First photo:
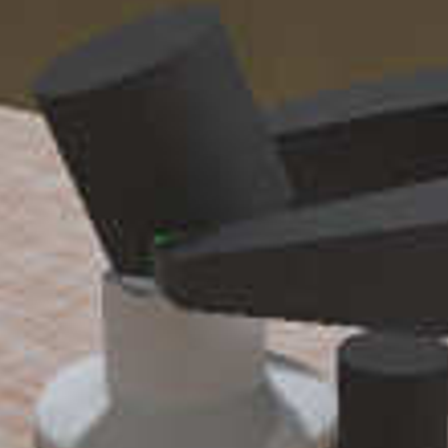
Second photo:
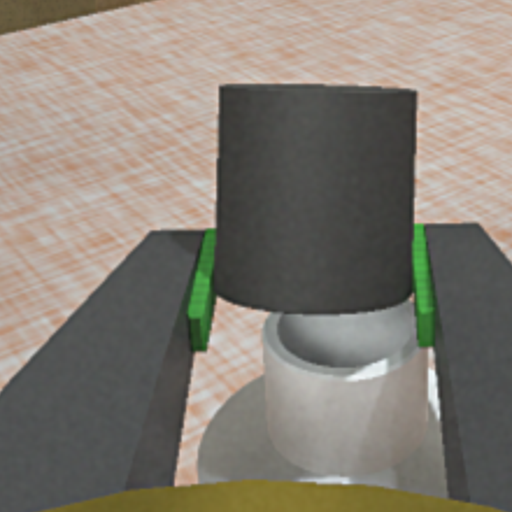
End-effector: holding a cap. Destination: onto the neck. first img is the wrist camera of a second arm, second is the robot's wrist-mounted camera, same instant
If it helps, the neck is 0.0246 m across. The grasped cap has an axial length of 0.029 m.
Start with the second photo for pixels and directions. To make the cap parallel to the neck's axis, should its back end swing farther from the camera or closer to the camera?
closer
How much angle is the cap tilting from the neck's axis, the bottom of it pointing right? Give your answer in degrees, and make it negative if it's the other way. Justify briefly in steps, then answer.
Bottom at [313, 291]
20 mm back along its center line: [316, 152]
If it were straight, that would be at [308, 166]
The difference has a component of 8.8 px right
At about 7.08 px/mm, that's 8.8 / 7.08 = 1.2 mm
Its back end leans asin(1.2 / 20) = 3° that way, so its bottom points left
=> -3
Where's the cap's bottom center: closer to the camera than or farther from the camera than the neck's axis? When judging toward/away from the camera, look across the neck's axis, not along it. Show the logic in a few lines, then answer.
The second photo: bottom at [313, 291], neck at [344, 325]
The first photo: bottom at [201, 229], neck at [183, 267]
Let g be the gap along the axis, d the offset away from the second photo's camera, and s the offset to the right in the second photo
s ≈ -4.4 mm
In the second photo it looks 4.9 mm out along the axis: 0.82 g + 0.57 d + 0.01 s = 4.9
In the first photo it looks 2.8 mm across the axis (right is positive): -0.96 d - 0.27 s = 2.8
Solving: g = 7.2 mm, d = -1.7 mm
=> closer
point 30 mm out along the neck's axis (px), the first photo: [178, 71]
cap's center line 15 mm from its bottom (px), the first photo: [163, 138]
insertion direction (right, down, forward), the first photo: [0.04, 0.92, 0.40]
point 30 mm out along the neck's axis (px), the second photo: [339, 142]
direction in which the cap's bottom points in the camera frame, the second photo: [-0.03, 1.00, 0.00]
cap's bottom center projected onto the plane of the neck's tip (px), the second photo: [314, 333]
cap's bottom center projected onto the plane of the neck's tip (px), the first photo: [202, 276]
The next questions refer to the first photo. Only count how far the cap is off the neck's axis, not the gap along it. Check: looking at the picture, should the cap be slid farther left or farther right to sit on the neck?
Farther left
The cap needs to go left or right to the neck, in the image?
Left
